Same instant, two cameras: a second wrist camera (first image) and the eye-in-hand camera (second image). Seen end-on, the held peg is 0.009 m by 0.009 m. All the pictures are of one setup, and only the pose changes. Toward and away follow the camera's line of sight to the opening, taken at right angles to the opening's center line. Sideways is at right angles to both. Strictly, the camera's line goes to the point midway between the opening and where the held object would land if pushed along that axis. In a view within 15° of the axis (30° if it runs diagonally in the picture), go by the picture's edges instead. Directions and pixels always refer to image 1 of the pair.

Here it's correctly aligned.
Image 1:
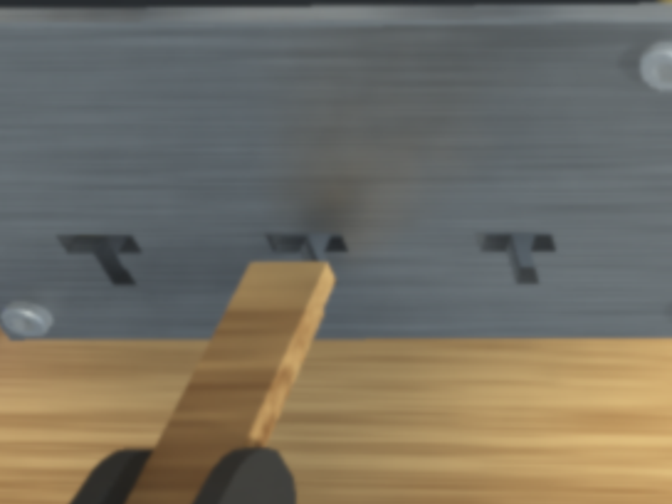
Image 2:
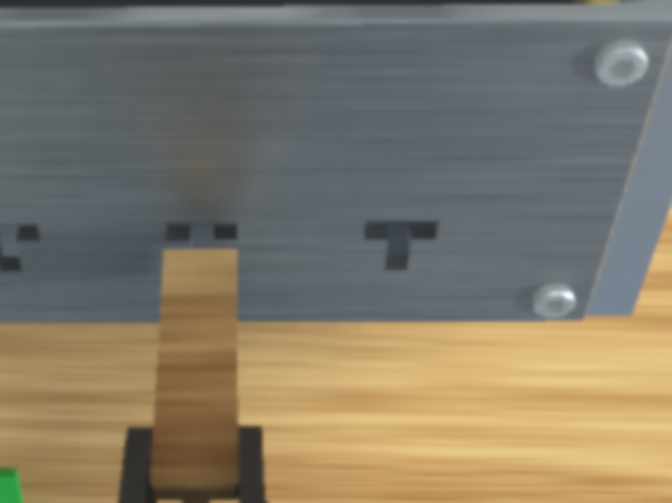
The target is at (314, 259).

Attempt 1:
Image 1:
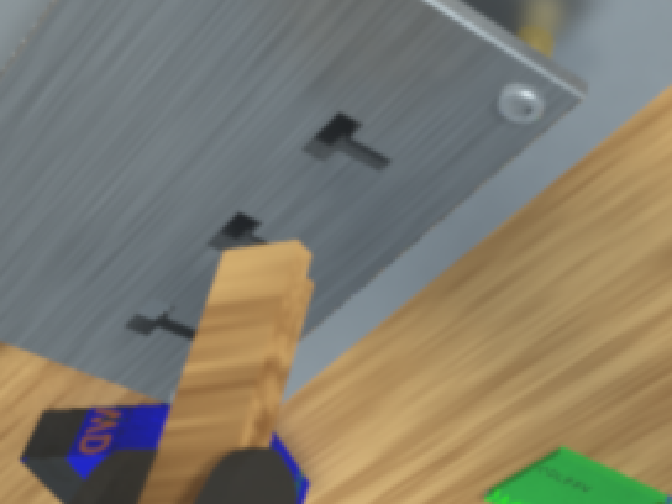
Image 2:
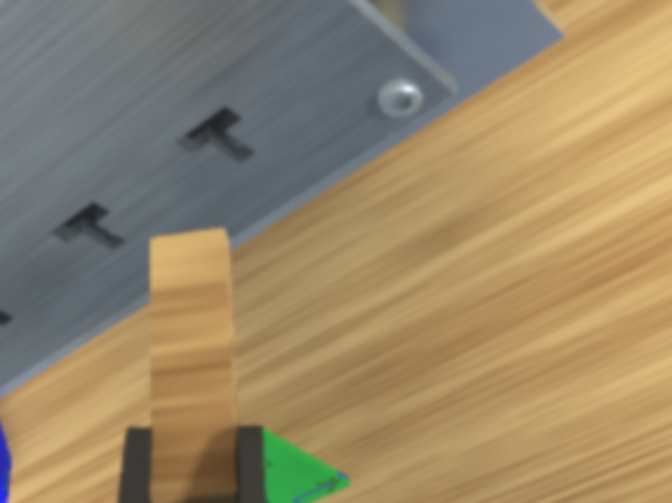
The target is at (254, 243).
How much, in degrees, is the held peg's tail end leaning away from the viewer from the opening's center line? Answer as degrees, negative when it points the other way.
6

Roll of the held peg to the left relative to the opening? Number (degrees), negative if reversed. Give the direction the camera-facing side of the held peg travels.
-33

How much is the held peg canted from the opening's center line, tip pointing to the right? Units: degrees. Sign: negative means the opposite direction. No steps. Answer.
-3

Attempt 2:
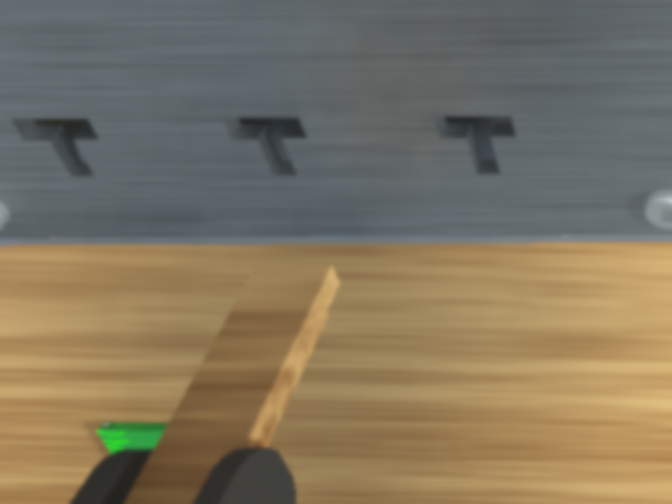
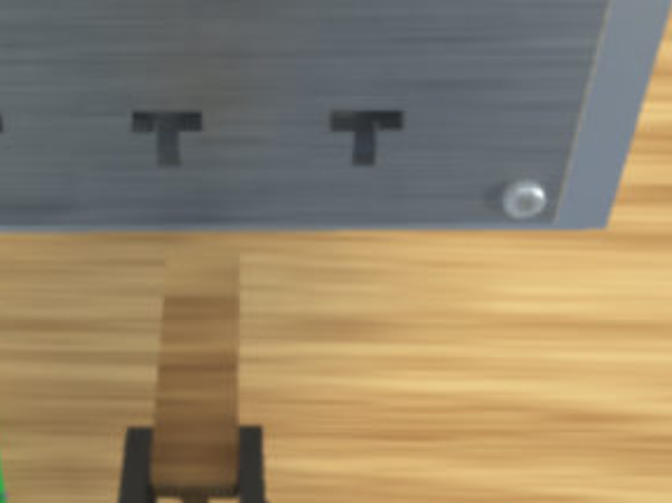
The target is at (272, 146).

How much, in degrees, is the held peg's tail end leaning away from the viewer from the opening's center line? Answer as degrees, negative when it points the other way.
0

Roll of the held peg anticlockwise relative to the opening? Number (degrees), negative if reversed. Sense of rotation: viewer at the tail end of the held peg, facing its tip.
0

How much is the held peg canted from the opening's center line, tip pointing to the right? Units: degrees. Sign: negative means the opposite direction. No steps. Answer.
1

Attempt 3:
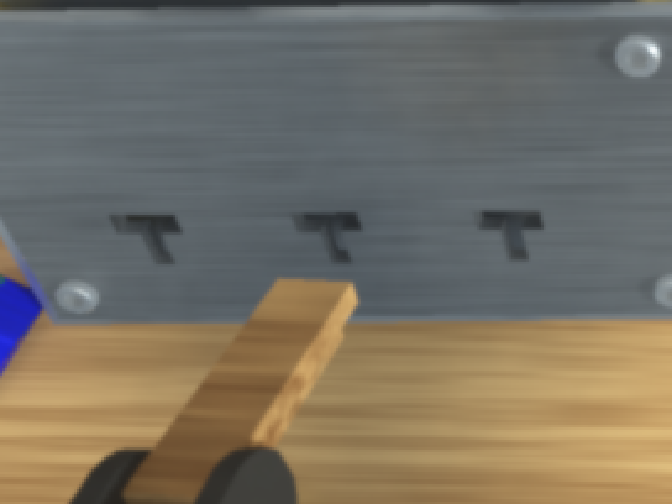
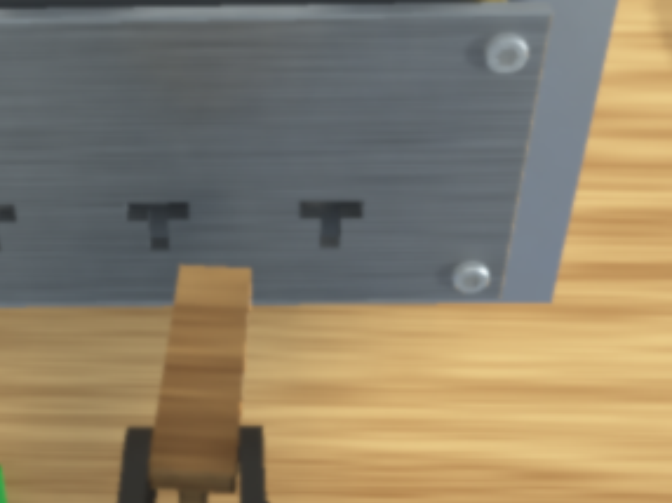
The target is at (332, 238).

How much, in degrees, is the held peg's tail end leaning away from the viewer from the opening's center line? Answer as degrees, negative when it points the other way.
-1

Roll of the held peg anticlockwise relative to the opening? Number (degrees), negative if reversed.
-1

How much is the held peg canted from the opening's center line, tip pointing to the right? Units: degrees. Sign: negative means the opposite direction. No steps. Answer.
5

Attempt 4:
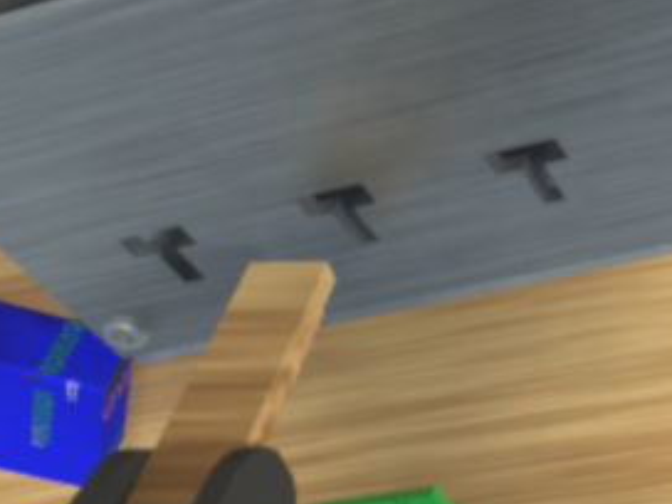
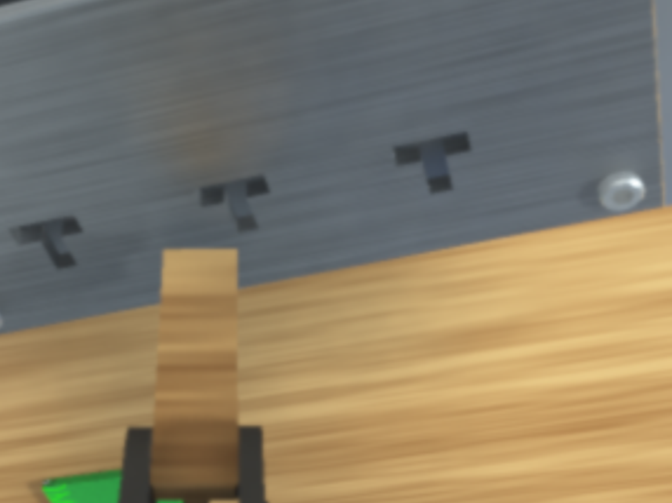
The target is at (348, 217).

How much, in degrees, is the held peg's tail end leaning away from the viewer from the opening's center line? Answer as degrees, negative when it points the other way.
0

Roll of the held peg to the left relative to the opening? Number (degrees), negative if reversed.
-16

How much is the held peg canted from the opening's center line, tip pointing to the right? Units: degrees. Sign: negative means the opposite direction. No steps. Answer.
0
